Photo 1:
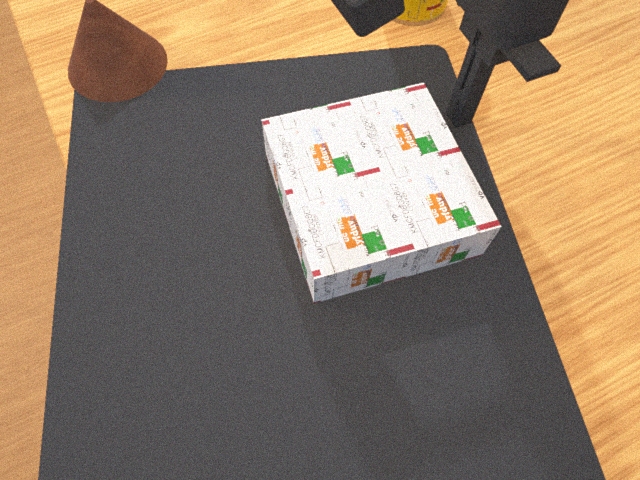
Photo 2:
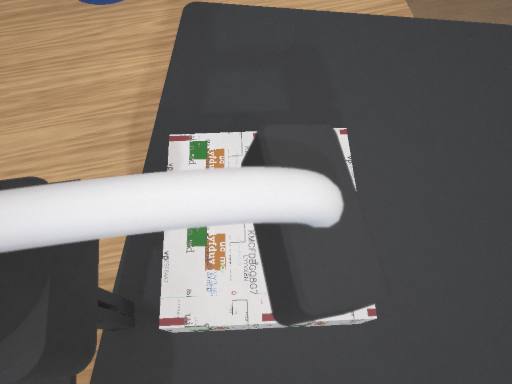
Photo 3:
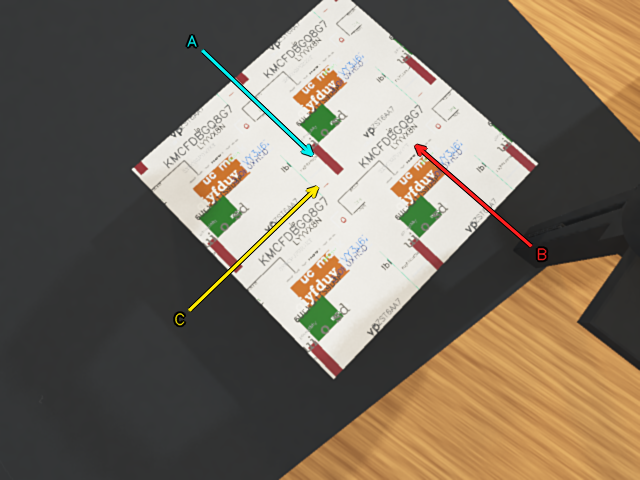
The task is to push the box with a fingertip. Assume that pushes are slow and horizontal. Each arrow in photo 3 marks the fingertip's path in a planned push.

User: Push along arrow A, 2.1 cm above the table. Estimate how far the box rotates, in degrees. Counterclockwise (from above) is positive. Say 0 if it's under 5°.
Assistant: 0

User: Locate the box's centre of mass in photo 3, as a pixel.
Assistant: [333, 181]
